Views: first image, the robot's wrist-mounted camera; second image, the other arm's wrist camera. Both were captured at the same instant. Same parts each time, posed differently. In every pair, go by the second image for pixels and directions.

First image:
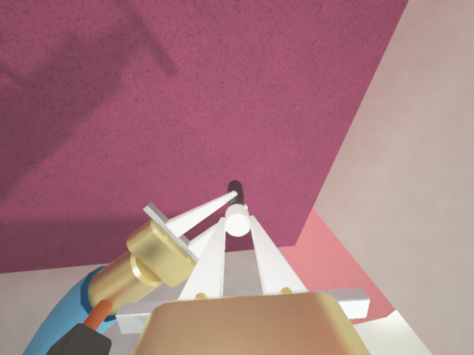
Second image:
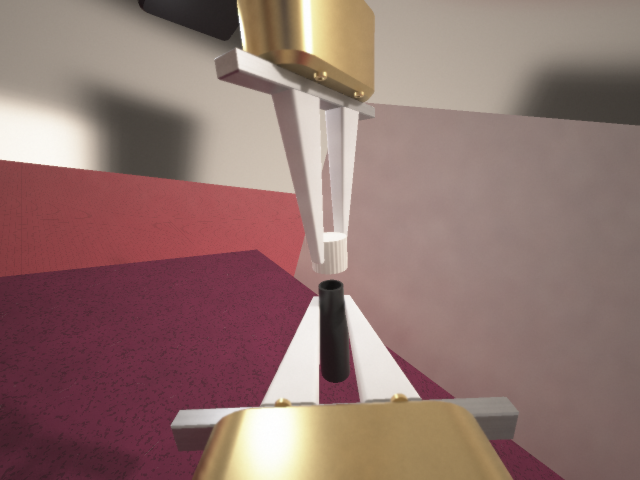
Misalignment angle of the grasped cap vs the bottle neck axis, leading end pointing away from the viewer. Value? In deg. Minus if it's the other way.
0
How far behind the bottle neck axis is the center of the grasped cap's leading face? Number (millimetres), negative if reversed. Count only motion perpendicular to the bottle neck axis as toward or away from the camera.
0.0

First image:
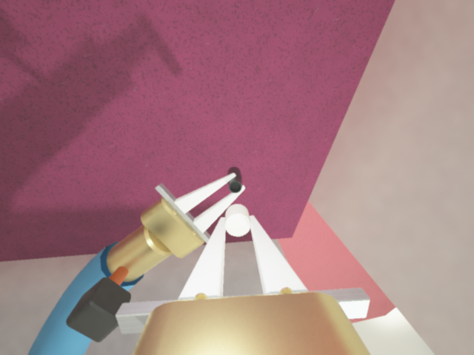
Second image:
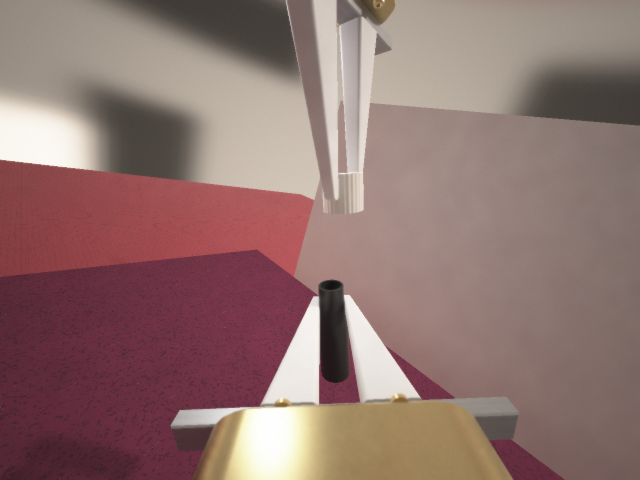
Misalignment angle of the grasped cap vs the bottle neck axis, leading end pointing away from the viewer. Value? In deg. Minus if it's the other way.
0
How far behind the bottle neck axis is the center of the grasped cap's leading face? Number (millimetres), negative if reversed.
-5.3

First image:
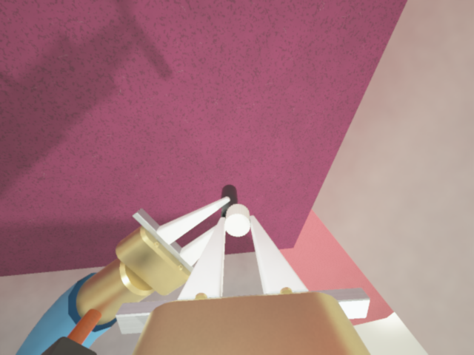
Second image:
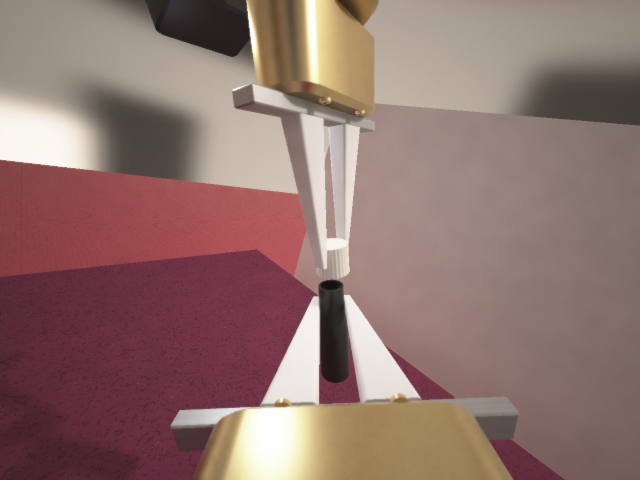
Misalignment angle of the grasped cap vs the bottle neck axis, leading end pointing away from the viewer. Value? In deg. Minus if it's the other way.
3
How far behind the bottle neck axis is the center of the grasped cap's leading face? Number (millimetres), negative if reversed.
8.6

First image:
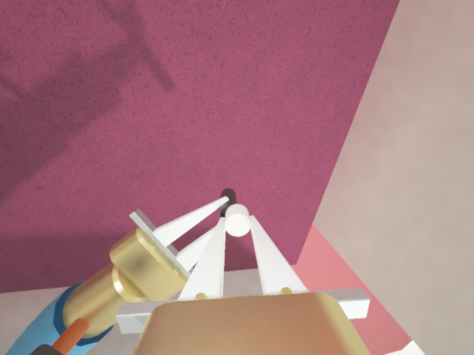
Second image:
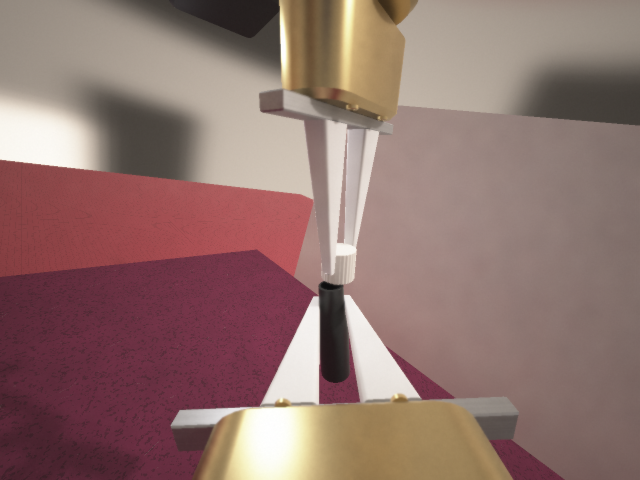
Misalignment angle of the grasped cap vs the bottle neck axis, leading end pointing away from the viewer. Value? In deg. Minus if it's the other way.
3
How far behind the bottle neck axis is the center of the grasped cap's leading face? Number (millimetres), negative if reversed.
7.3

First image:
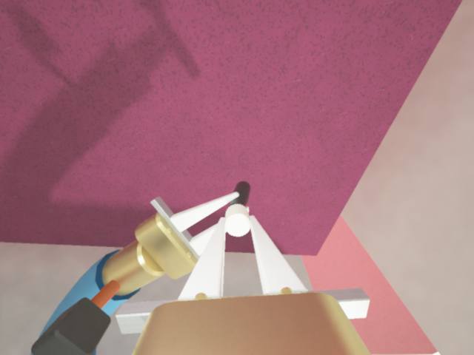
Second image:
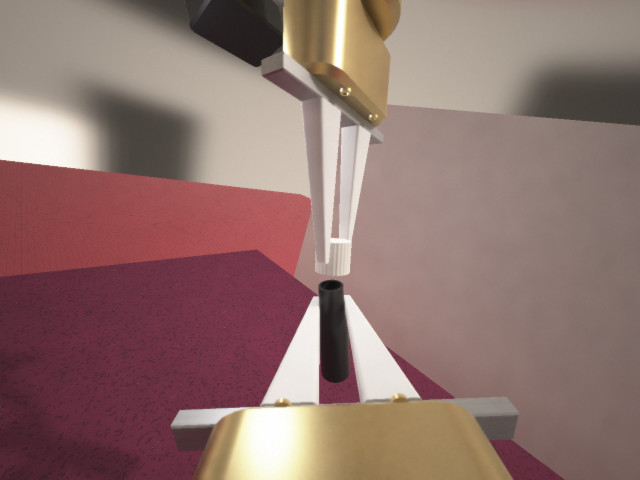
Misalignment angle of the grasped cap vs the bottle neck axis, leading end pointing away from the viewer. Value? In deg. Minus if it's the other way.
-9
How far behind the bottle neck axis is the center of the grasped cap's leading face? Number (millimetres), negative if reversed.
2.0

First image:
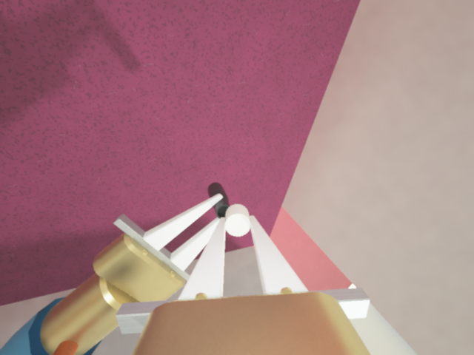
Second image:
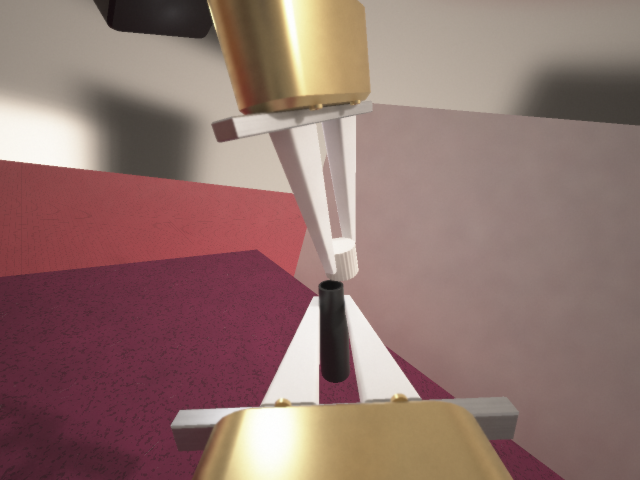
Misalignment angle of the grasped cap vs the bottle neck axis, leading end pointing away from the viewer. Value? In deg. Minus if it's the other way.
10
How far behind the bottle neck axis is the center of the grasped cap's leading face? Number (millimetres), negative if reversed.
8.4
